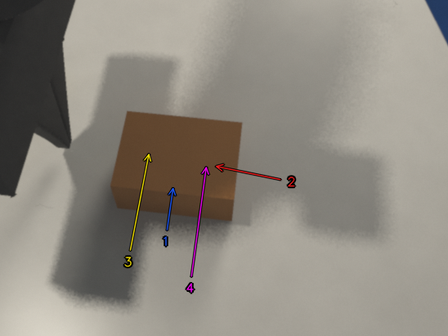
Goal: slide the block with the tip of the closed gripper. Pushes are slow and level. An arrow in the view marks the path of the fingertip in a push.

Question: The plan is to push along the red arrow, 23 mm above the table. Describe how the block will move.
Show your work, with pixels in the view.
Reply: The push goes from [280, 179] to [216, 166].
In the view, it goes mostly left.
The center of mass is at [179, 165]. Projected to the push's height, it's at [178, 158].
The push's line passes through the center of mass.
Pushing left, through the center of mass, slides it with almost no turn.
Answer: It slides along with almost no turn.
